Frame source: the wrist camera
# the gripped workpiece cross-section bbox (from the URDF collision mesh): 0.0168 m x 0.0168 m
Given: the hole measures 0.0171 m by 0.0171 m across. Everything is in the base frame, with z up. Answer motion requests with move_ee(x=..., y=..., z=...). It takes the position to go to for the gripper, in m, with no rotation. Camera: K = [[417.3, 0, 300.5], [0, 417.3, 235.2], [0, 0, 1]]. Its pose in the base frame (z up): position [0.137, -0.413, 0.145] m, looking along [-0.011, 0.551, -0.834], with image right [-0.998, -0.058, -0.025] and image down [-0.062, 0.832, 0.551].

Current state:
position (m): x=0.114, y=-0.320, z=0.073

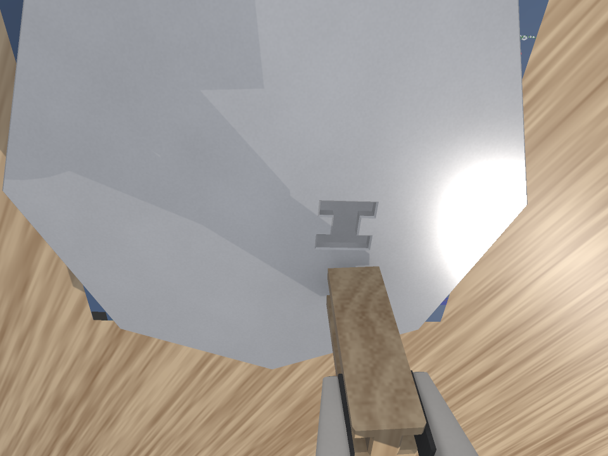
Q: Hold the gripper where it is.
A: move_ee(x=0.114, y=-0.320, z=0.073)
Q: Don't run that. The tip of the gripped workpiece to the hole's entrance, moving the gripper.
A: move_ee(x=0.118, y=-0.342, z=0.071)
